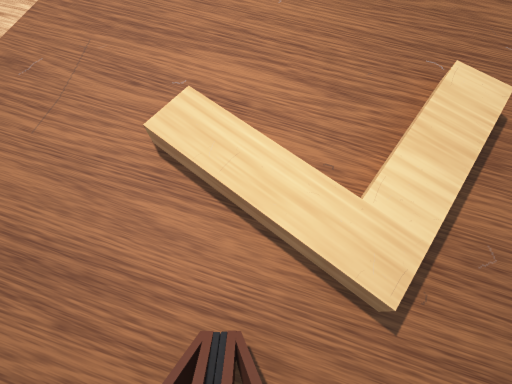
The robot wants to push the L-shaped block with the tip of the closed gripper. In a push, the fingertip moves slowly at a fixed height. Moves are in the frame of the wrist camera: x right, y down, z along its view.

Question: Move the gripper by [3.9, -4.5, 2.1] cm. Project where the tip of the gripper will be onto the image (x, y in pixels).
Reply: [322, 203]

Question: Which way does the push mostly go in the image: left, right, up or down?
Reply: up

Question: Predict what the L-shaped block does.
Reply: It slides along with almost no turn.
